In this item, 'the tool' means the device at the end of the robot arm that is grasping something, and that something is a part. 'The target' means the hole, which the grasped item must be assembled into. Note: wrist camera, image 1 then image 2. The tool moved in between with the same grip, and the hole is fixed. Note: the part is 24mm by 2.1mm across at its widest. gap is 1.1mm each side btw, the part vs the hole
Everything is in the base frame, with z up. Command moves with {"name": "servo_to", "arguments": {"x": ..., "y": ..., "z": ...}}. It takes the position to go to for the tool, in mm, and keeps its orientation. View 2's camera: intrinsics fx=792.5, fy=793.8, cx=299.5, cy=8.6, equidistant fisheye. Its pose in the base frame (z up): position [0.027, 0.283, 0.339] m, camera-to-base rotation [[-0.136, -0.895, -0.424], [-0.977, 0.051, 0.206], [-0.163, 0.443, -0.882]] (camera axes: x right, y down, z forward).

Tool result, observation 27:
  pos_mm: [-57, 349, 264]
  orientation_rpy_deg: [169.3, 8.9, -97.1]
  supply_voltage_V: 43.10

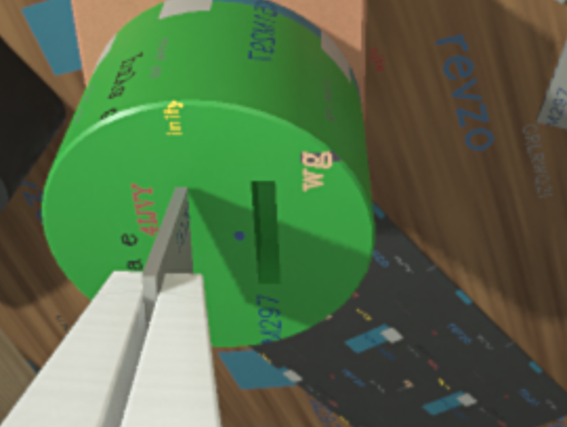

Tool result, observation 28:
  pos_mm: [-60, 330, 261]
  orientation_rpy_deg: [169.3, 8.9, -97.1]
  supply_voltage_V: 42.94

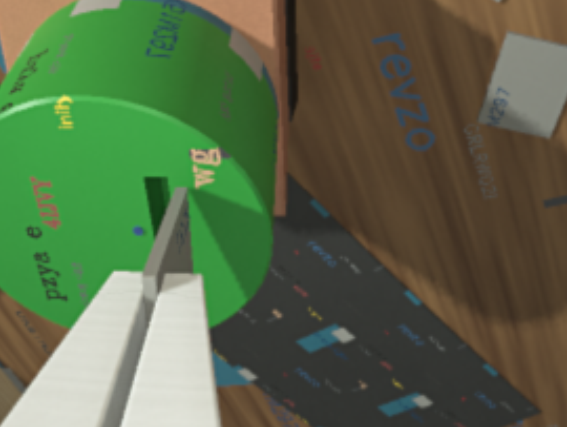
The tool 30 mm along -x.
{"name": "servo_to", "arguments": {"x": -90, "y": 330, "z": 261}}
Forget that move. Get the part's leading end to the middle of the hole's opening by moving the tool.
{"name": "servo_to", "arguments": {"x": -60, "y": 335, "z": 257}}
